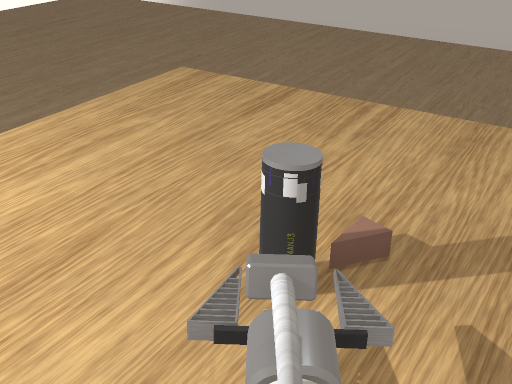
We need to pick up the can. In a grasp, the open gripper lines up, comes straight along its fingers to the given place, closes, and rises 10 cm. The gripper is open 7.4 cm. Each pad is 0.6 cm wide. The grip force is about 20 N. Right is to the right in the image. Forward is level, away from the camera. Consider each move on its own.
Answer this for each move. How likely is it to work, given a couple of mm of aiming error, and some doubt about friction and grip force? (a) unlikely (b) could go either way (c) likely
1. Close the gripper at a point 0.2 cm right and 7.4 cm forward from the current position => b
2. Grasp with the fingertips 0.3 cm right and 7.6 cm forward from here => c
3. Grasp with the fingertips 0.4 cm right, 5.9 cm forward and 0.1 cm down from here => a
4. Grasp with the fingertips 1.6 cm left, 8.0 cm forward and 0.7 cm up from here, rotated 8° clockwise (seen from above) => a
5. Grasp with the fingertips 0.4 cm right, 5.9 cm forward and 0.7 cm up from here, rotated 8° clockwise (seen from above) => a
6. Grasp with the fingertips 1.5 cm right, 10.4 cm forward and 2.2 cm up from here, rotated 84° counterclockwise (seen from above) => a
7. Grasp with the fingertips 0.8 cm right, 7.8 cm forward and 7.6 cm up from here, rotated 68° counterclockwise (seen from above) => a
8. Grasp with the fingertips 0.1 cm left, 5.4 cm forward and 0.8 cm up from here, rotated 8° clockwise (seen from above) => a
